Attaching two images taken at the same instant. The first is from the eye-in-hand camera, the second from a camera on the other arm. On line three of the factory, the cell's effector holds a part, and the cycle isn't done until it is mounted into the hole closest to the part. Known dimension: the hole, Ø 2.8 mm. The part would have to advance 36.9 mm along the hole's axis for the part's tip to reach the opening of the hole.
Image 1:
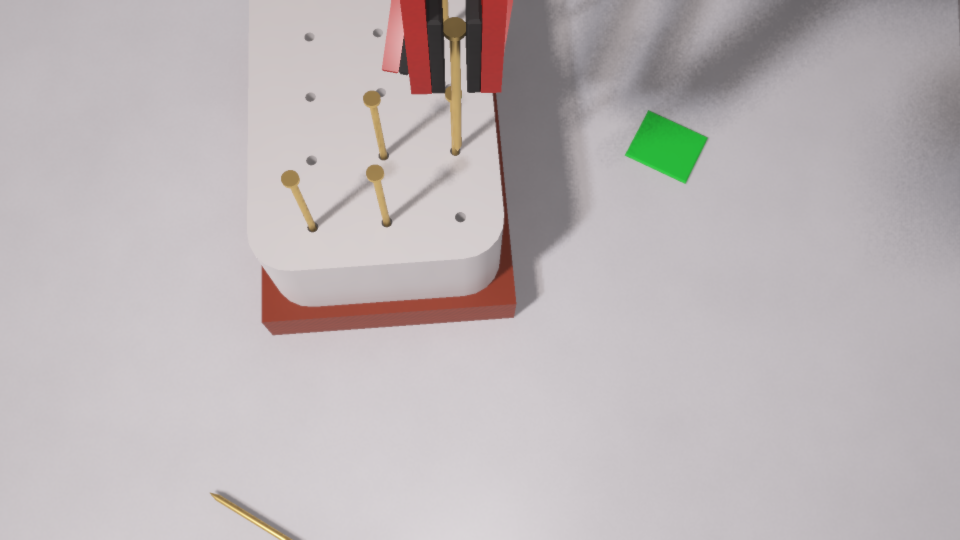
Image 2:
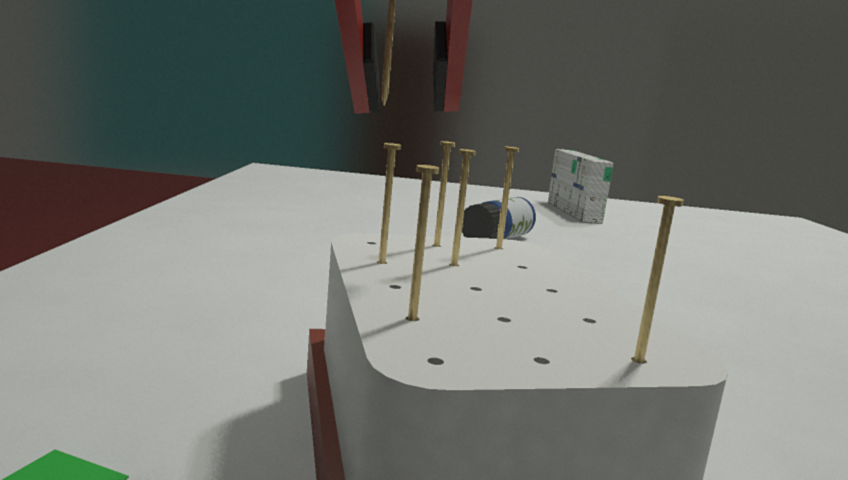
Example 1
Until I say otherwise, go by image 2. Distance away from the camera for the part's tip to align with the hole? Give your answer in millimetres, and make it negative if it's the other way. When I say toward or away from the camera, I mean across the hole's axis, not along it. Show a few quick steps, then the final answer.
Image 2: tip at [383, 105], hole at [371, 243]
Image 1: tip at [457, 150], hole at [460, 217]
Let g be the gap along the axis, d the offset away from image 2's camera, and s the offset to the right in image 2
s ≈ 0.3 mm
In image 2 it looks 35.8 mm out along the axis: 0.97 g + 0.25 d = 35.8
In image 1 it looks 14.0 mm out along the axis: 0.38 g - 0.92 d + 0.1 s = 14.0
Solving: g = 36.9 mm, d = 0.1 mm
Final answer: -0.1

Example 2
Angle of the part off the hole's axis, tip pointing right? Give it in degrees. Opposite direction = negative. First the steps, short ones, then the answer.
Tip at [383, 105]
20 mm back along its center line: [390, 24]
If it were straight, that would be at [390, 24]
The difference has a component of 0.1 px left
At about 3.99 px/mm, that's 0.1 / 3.99 = 0.0 mm
Its rear end leans asin(0.0 / 20) = 0° that way
Final answer: 0

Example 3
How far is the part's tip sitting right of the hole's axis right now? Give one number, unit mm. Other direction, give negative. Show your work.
Tip at [383, 105], hole at [371, 243]
Gap along the axis ≈ 36.9 mm
Pushed straight in, it lands at [372, 243]
Its miss has a component of 0.9 px right
Scale that way ≈ 3.68 px/mm
Offset = 0.9 / 3.68 = 0.2 mm
Final answer: 0.2
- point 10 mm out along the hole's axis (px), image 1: [460, 201]
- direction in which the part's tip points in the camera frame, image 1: [-0.01, 0.32, 0.95]
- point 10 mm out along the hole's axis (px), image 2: [374, 207]
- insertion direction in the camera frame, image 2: [-0.10, 0.97, 0.24]
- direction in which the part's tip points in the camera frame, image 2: [-0.10, 0.97, 0.24]
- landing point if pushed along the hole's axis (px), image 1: [459, 217]
